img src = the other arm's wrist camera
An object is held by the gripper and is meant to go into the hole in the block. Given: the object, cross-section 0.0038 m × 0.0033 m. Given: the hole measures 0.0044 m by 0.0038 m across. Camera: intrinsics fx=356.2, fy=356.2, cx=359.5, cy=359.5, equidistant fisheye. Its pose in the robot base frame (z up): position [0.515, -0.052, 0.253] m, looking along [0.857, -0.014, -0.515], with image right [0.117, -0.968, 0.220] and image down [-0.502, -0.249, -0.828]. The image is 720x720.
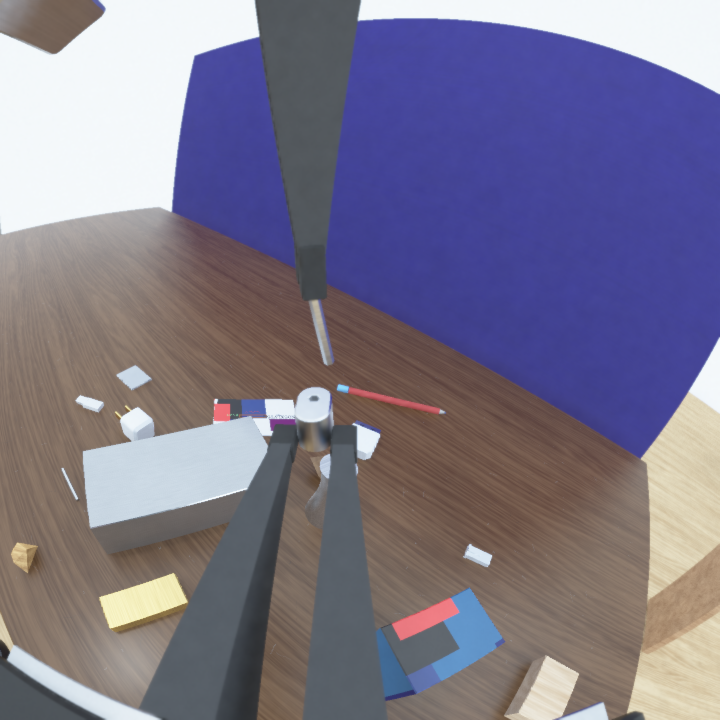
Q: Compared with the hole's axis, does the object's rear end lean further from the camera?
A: No
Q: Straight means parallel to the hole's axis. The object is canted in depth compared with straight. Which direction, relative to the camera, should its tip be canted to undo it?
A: Toward the camera
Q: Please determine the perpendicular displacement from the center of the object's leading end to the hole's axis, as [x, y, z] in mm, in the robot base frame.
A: [-1.0, 6.3, -1.4]
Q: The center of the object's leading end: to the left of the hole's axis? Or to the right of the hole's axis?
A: Right
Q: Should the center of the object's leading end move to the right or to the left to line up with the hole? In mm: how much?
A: Left, 6.6 mm
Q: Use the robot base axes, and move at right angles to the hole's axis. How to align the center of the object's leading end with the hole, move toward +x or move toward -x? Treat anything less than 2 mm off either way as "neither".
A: neither
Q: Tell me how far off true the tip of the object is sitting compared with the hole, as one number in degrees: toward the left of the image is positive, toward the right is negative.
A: -9°
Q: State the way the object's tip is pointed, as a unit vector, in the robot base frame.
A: [0.15, -0.33, -0.93]
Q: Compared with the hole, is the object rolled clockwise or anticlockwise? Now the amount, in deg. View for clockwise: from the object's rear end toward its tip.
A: Can't tell exactly from this view: probably between 9° anticlockwise and 48° anticlockwise. A closer look or another angle would help.
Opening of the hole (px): (314, 397)
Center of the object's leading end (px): (329, 362)
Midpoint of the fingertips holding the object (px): (310, 287)
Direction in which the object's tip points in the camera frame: [0.14, 0.78, 0.61]
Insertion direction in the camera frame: [0.00, 0.85, 0.52]
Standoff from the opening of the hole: 15.6 mm
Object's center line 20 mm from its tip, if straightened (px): (326, 311)
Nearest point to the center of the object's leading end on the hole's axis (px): (311, 363)
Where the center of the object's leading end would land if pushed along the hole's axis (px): (331, 397)
